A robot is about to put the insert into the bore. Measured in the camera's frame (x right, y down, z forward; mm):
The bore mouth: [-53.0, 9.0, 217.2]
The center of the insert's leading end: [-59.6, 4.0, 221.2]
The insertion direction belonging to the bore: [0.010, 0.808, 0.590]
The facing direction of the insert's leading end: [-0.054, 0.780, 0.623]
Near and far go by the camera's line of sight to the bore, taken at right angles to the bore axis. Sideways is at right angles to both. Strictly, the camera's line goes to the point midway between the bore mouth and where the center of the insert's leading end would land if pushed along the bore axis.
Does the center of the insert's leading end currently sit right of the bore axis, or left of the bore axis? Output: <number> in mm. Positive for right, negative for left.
-4.3

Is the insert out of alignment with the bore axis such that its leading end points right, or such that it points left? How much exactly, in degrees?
3° left

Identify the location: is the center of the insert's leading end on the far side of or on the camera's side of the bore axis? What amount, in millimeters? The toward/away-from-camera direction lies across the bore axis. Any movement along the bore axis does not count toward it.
8.0 mm to the far side
